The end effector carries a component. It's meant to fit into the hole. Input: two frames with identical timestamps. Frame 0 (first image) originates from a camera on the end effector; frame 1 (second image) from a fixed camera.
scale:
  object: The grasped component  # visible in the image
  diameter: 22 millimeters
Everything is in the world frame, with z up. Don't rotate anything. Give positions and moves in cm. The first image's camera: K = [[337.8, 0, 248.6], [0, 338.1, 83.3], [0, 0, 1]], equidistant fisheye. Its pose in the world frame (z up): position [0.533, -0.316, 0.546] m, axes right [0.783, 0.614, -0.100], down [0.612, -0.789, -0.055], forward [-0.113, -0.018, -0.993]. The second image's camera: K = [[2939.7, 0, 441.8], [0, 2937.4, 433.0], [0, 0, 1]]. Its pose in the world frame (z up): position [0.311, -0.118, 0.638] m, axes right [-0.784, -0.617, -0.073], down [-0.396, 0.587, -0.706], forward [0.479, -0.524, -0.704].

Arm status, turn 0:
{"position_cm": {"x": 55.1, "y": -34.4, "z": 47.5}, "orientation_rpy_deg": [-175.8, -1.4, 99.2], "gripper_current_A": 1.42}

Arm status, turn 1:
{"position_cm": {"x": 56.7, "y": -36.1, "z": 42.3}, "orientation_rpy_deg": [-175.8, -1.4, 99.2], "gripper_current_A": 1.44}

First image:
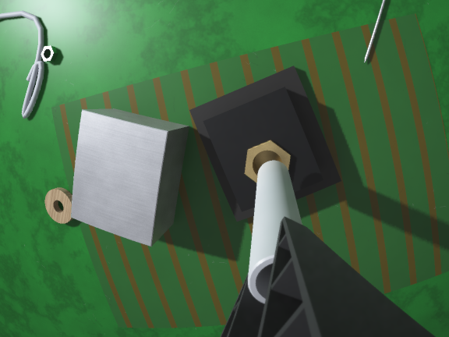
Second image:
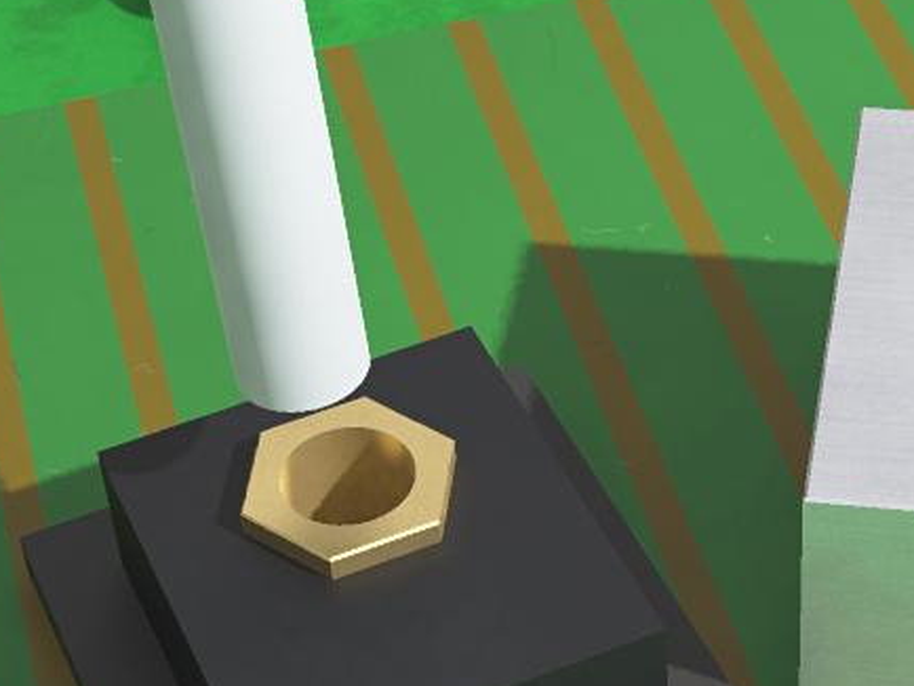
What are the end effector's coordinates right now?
{"x": 56.7, "y": -36.1, "z": 42.3}
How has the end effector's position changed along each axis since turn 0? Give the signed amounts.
{"x": 1.6, "y": -1.7, "z": -5.2}
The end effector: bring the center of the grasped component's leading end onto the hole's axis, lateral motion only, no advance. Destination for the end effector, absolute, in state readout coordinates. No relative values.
{"x": 56.1, "y": -36.2, "z": 42.3}
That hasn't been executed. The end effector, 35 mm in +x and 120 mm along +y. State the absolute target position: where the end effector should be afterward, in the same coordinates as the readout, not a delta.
{"x": 60.2, "y": -24.1, "z": 42.3}
